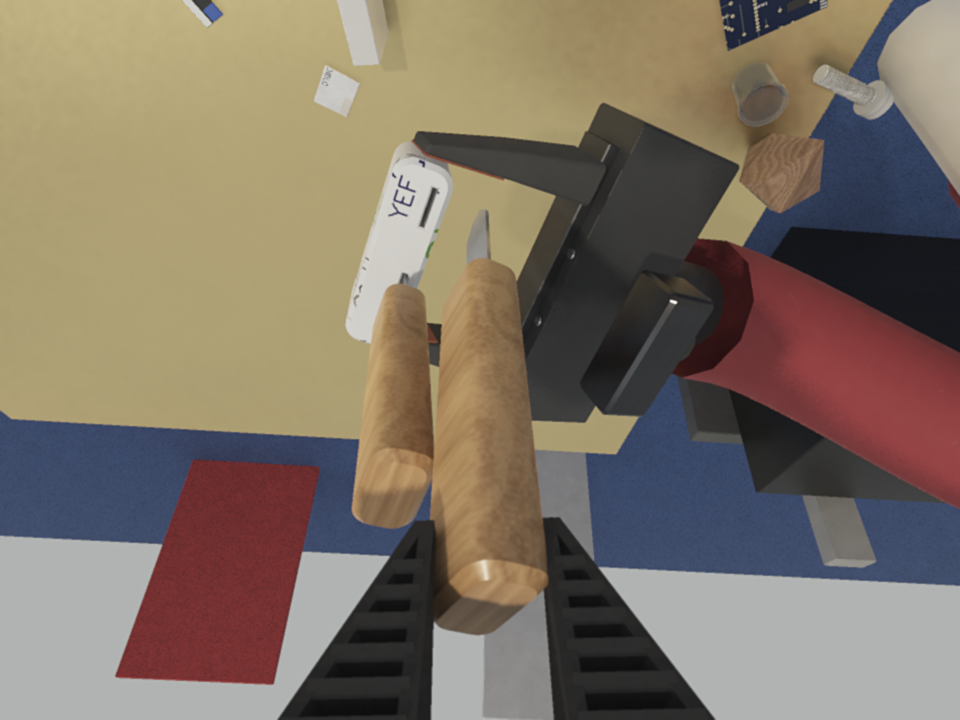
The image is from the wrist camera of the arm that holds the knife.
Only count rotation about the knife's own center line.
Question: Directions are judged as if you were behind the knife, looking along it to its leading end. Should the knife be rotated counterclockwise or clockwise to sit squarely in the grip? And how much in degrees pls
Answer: Counterclockwise, 28°
